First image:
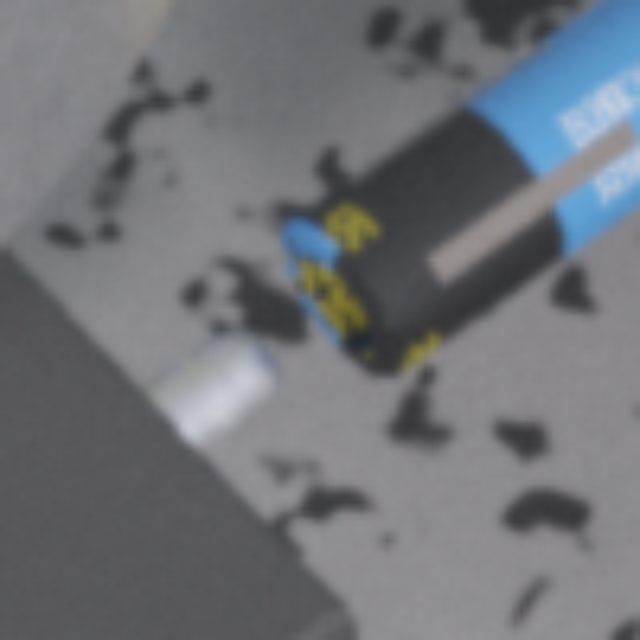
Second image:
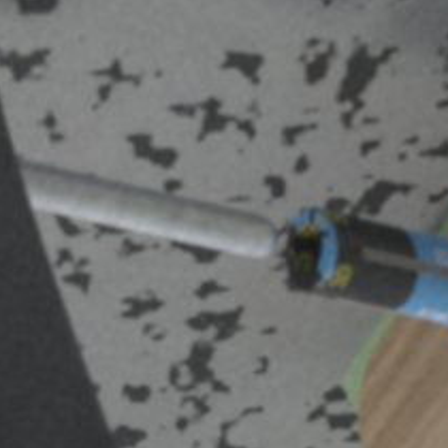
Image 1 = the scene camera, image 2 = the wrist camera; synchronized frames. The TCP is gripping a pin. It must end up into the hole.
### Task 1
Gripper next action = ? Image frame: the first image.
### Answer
It's lined up and straight, so slide it straight in.
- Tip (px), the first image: [269, 354]
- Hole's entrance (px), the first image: [336, 304]
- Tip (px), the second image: [273, 239]
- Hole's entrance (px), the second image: [307, 248]
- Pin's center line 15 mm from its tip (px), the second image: [143, 209]
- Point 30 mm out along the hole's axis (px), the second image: [44, 188]
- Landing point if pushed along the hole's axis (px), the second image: [306, 246]
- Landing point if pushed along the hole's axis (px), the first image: [336, 307]
